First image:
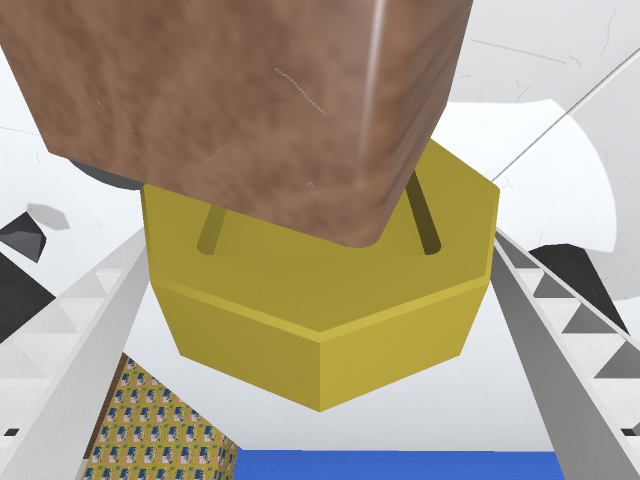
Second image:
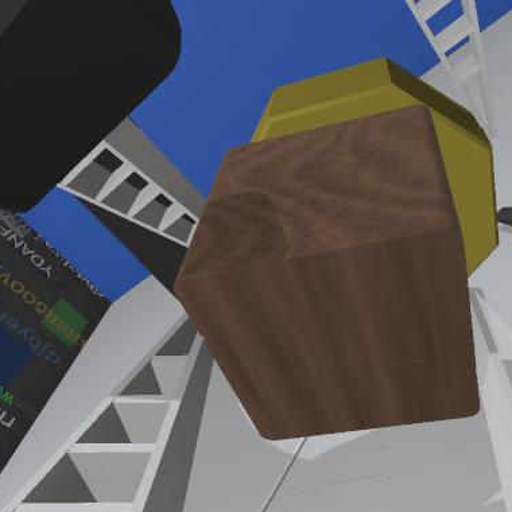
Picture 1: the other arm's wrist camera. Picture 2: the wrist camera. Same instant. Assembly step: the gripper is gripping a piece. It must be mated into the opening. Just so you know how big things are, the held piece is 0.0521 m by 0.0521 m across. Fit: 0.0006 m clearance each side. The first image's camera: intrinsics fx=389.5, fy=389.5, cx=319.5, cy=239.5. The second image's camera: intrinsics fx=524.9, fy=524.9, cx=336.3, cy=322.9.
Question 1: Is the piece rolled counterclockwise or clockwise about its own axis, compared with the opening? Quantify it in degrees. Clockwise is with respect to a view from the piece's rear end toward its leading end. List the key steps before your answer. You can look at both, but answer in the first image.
Across its leading end, its midline runs from (159, 94) to (421, 154)
Matched to the opening, that would run from (127, 115) to (422, 127)
So it's rolled about 24° clockwise
Answer: Clockwise, 24 degrees
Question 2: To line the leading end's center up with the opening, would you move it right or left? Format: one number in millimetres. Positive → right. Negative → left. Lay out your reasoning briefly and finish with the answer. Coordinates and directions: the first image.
Leading end at (276, 121), opening at (319, 186)
Gap along the axis ≈ 27.0 mm
Pushed straight in, it lands at (285, 237)
Its miss has a component of 35.4 px left
Scale that way ≈ 4.12 px/mm
Offset = 35.4 / 4.12 = 8.6 mm
Answer: 8.6
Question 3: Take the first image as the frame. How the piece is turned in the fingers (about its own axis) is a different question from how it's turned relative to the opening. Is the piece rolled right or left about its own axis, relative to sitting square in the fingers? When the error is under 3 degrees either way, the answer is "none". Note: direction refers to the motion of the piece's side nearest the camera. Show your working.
Across its leading end, its midline runs from (159, 94) to (421, 154)
Square in the fingers, that would run from (181, 85) to (408, 171)
So it's rolled about 13° right
Answer: Right
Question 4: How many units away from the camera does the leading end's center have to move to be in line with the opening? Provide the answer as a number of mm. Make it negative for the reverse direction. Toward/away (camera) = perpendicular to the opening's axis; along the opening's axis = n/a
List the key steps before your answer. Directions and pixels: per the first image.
The first image: leading end at (276, 121), opening at (319, 186)
The second image: leading end at (346, 217), opening at (364, 230)
Let g be the gap along the axis, d the offset away from the first image's camera, and s the offset to the right in the first image
s ≈ -8.6 mm
In the first image it looks 11.4 mm out along the axis: 0.84 g + 0.54 d + 0.03 s = 11.4
In the second image it looks -4.6 mm across the axis (right is positive): 0.57 d - 0.82 s = -4.6
Solving: g = 27.0 mm, d = -20.4 mm
Answer: 20.4
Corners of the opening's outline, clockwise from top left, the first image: (234, 139), (403, 139), (445, 254), (193, 254)
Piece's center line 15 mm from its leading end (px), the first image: (273, 27)
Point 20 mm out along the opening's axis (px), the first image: (319, 112)
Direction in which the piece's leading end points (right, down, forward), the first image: [-0.04, 0.76, 0.65]
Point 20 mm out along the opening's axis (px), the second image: (366, 265)
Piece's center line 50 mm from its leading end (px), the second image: (342, 351)
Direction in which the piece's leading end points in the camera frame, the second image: [0.03, -0.69, 0.72]
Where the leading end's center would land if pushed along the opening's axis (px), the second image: (344, 172)
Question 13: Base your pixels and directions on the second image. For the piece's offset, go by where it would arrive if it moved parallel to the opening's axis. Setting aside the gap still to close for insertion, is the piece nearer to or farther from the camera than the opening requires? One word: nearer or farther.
nearer
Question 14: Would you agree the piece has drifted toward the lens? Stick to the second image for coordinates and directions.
Yes
